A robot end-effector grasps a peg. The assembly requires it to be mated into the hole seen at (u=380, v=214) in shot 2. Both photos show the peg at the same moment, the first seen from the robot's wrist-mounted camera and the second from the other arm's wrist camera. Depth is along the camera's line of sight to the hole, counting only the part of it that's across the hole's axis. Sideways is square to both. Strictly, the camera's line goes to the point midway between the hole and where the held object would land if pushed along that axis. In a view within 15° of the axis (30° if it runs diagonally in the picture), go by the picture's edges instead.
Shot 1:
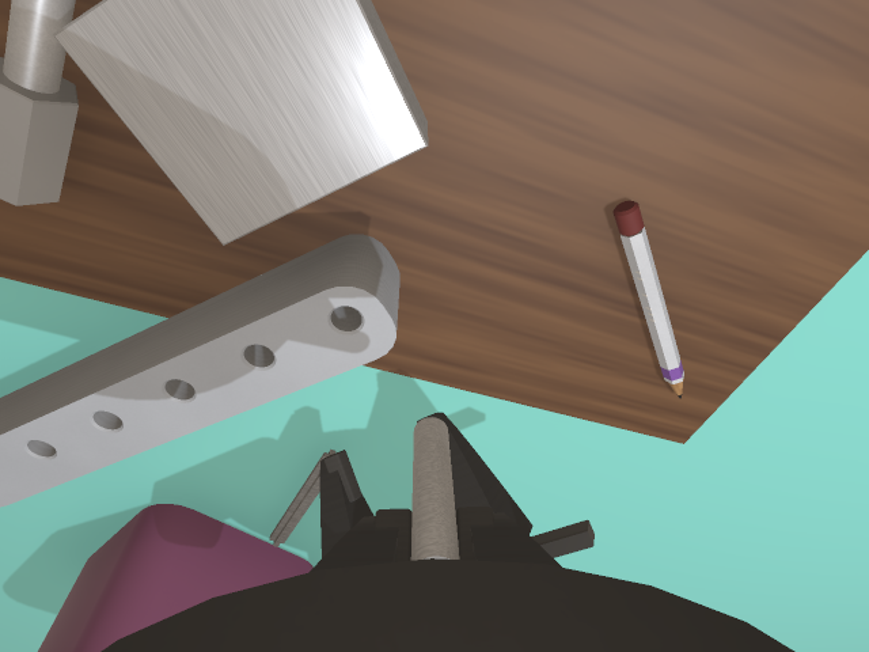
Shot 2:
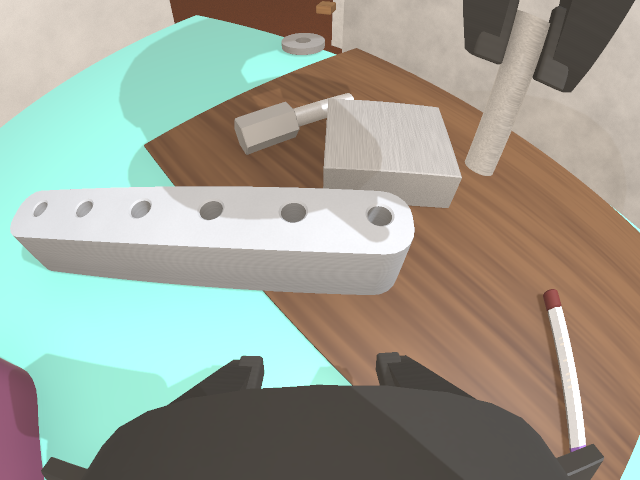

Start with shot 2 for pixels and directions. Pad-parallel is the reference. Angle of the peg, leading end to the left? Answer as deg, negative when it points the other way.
+1

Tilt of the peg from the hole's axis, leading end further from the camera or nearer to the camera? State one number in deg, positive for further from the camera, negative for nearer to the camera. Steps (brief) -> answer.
If it were straight, the peg would be seen about 53° from end-on
It's seen about 68° from end-on
Its rear end leans 68 - 53 = 15° further from the camera, so its leading end points nearer to the camera
So: -15

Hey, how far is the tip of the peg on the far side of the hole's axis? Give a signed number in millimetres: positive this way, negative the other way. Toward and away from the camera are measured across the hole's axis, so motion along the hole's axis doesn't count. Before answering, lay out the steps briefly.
Shot 2: leading end at [478, 167], hole at [380, 214]
Shot 1: leading end at [430, 432], hole at [346, 320]
Let g be the gap along the axis, d the offset away from shot 2's camera, and s the offset to the right in shot 2
s ≈ 25.9 mm
In shot 2 it looks 19.8 mm out along the axis: 0.64 g + 0.76 d - 0.12 s = 19.8
In shot 1 it looks 23.8 mm out along the axis: 0.6 g - 0.76 d - 0.25 s = 23.8
Solving: g = 42.9 mm, d = -6.0 mm
So: -6.0
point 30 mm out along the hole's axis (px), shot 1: [332, 386]
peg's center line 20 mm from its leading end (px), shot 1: [432, 483]
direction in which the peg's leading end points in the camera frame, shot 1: [-0.03, -0.37, 0.93]
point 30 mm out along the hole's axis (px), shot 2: [392, 157]
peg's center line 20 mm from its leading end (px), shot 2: [504, 103]
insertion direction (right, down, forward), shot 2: [-0.01, 0.56, 0.83]
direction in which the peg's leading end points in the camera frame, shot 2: [-0.13, 0.73, 0.67]
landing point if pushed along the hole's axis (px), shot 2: [438, 249]
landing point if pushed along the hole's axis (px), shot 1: [429, 330]
